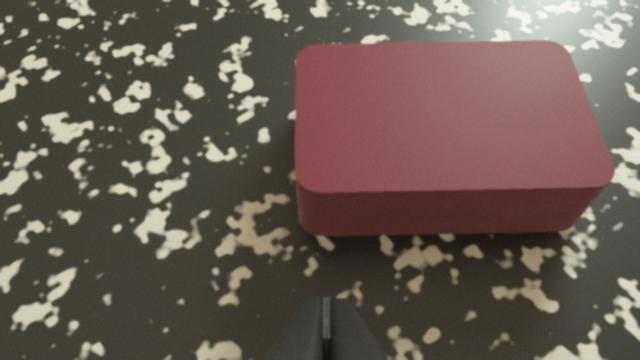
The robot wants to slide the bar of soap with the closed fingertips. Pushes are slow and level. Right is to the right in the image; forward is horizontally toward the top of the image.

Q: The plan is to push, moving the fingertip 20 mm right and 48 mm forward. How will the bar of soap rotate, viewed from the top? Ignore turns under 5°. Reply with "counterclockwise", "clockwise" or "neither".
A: clockwise

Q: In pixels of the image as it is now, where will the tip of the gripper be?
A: (388, 172)

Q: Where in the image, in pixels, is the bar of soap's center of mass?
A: (435, 135)
